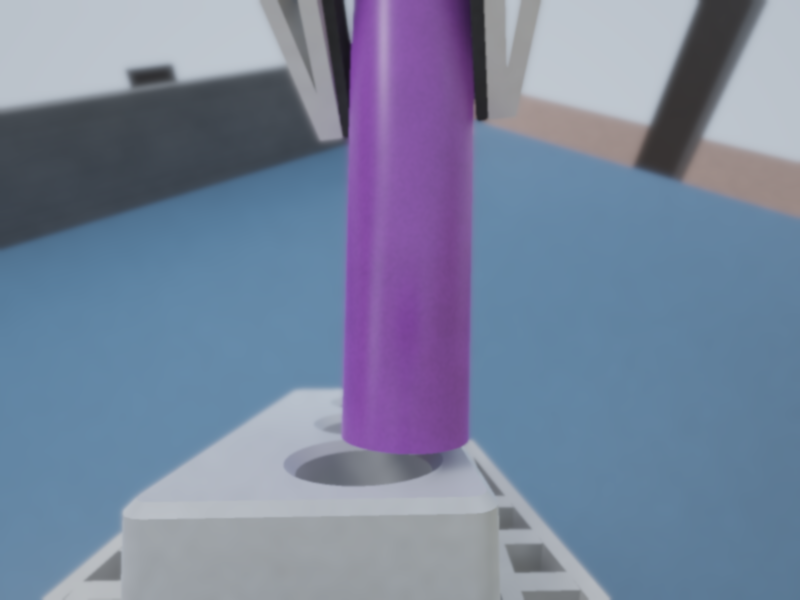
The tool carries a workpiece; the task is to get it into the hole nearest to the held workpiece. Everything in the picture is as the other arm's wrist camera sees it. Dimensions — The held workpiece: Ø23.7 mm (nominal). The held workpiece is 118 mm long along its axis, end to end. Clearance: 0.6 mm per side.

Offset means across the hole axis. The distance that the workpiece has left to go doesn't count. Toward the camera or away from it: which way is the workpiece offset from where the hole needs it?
Away

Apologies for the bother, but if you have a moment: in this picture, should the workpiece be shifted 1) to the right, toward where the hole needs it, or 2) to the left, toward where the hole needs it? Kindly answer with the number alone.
2

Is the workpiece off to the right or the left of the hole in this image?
The right

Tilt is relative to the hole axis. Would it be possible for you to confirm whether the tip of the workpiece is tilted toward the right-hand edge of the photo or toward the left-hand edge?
It is tilted toward the left-hand edge.

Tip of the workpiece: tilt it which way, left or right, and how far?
2° to the right

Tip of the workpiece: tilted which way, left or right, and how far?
2° to the left
